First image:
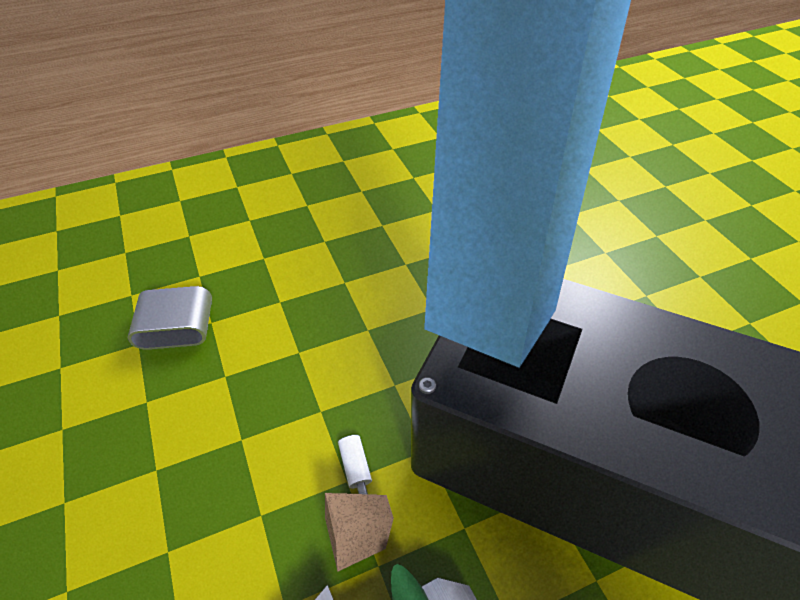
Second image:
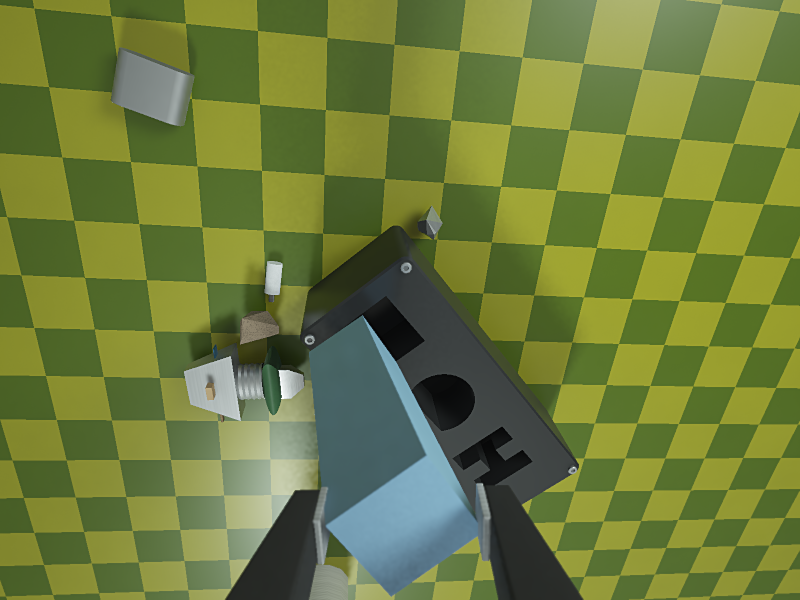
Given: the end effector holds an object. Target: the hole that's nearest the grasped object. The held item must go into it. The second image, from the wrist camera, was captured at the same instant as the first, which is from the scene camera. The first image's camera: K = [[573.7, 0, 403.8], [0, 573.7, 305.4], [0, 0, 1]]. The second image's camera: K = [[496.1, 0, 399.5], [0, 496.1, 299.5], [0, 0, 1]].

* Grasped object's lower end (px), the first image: (491, 319)
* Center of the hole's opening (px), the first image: (521, 347)
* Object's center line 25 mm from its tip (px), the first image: (501, 254)
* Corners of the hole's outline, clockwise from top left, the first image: (491, 298), (582, 328), (557, 404), (457, 367)
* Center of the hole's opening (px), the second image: (380, 337)
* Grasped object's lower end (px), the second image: (353, 357)
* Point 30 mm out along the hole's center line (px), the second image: (384, 366)
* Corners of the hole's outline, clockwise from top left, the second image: (334, 334), (386, 295), (425, 340), (375, 376)
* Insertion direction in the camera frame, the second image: [-0.10, -0.41, 0.90]
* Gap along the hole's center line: 0.0223 m
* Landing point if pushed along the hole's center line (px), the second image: (353, 336)
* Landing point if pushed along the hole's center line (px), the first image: (484, 360)

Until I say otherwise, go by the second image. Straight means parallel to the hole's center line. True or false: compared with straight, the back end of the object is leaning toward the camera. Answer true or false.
true

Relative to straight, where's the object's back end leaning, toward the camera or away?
It's leaning toward the camera.

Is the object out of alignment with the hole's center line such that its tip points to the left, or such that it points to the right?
Left

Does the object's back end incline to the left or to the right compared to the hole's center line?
Right

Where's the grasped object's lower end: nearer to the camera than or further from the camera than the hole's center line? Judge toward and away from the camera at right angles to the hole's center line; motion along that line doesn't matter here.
Nearer

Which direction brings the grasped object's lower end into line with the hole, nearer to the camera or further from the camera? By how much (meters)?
0.0020 m further

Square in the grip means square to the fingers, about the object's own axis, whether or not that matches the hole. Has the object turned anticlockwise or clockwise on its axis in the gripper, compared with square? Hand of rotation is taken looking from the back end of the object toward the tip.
Anticlockwise

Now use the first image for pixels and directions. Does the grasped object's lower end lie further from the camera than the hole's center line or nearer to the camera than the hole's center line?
Nearer

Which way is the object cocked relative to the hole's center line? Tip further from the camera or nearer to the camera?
Nearer
